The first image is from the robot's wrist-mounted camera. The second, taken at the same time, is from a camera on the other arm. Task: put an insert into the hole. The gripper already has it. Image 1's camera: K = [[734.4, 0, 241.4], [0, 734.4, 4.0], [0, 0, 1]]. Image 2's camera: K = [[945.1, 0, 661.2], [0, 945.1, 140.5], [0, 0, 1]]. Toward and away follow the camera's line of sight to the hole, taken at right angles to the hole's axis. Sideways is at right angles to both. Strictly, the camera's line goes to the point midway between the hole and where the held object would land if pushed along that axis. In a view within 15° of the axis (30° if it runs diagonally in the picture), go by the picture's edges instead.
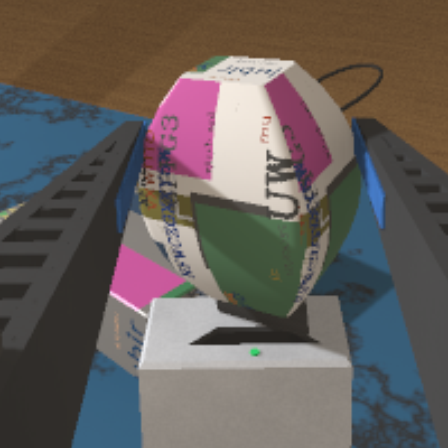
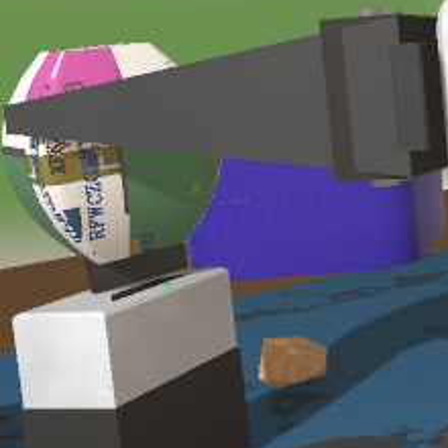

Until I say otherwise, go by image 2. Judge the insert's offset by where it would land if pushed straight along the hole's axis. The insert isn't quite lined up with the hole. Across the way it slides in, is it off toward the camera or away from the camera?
away
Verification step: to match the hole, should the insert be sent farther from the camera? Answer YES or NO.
NO
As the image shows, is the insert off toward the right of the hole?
No
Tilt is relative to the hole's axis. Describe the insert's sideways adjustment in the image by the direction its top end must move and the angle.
Right, 3°
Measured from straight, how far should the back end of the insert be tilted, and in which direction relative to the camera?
4°, away from the camera
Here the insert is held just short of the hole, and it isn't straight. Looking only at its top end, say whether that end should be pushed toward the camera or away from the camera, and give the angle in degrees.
Away from the camera, 4°
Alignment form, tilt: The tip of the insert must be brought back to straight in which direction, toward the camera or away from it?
The tip must be brought back 4° toward the camera.
